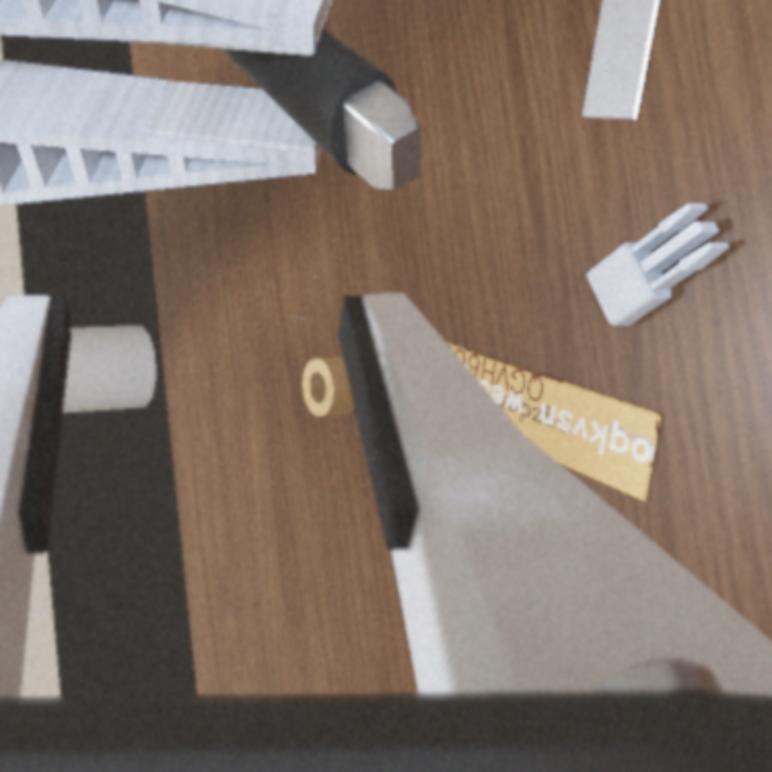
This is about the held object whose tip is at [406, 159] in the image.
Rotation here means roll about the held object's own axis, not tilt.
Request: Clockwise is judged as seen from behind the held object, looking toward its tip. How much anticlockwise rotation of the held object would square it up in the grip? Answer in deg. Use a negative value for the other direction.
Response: 5
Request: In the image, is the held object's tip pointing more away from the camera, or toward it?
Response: Toward
